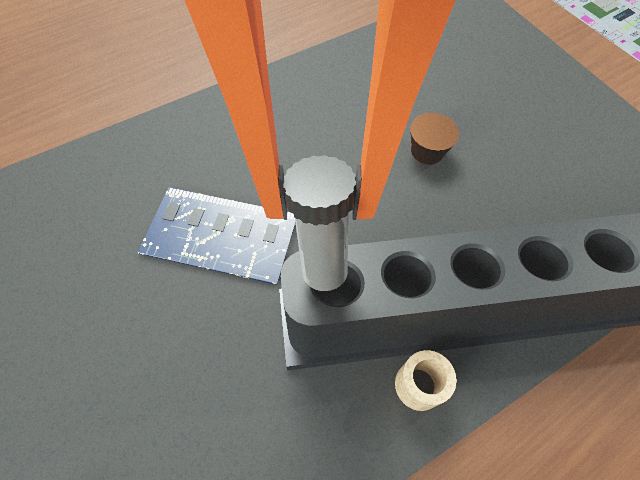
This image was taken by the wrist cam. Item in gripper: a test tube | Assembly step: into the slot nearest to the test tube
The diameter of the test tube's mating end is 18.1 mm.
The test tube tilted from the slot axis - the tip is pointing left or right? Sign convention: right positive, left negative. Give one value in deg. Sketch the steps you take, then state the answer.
Tip at [324, 272]
50 mm back along its center line: [319, 185]
If it were straight, that would be at [326, 190]
The difference has a component of 7.1 px left
At about 3.23 px/mm, that's 7.1 / 3.23 = 2.2 mm
Its back end leans asin(2.2 / 50) = 3° that way, so its tip points right
=> +3

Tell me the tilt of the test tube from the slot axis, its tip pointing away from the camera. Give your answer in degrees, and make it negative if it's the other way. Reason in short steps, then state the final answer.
If it were straight, the test tube would be seen about 30° from end-on
It's seen about 33° from end-on
Its back end leans 33 - 30 = 3° away from the camera, so its tip points towards the camera
=> -3

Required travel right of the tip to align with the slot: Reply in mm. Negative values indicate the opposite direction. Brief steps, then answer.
Tip at [324, 272], slot at [337, 282]
Gap along the axis ≈ 7.3 mm
Pushed straight in, it lands at [324, 281]
Its miss has a component of 12.3 px left
Scale that way ≈ 2.41 px/mm
Offset = 12.3 / 2.41 = 5.1 mm
=> +5.1

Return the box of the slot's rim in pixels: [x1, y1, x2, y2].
[312, 261, 361, 304]

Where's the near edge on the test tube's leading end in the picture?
[324, 290]

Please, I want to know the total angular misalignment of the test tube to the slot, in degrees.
4°
